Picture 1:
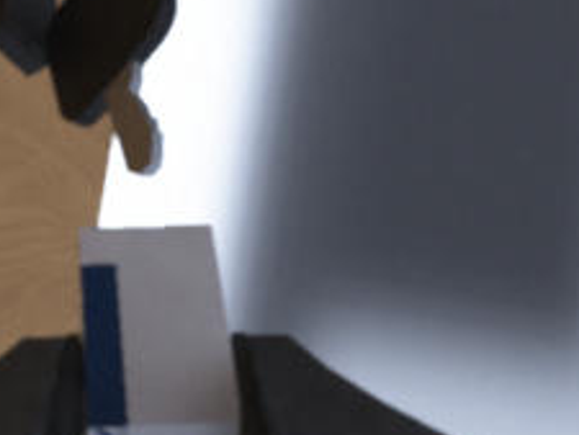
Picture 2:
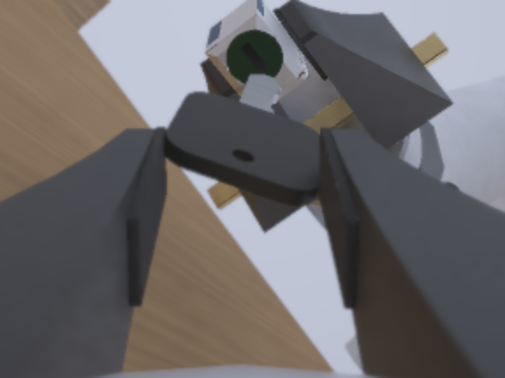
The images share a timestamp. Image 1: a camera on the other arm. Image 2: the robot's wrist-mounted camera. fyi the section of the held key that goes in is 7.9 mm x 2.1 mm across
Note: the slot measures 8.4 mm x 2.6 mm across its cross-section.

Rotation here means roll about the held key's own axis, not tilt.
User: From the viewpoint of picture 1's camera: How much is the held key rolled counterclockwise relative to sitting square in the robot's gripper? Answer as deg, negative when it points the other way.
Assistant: 17
